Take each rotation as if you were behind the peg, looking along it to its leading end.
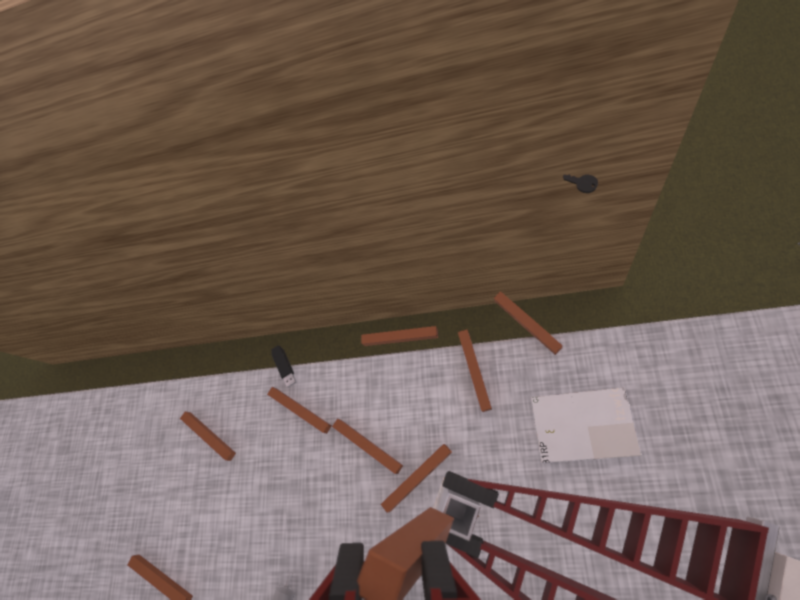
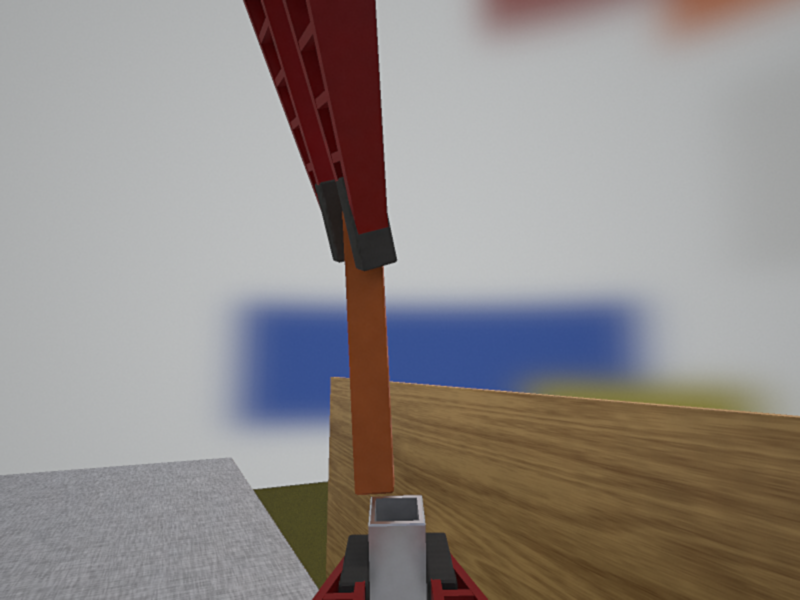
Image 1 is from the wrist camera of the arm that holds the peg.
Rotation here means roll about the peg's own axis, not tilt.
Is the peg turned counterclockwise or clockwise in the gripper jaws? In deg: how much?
clockwise, 23.5 deg
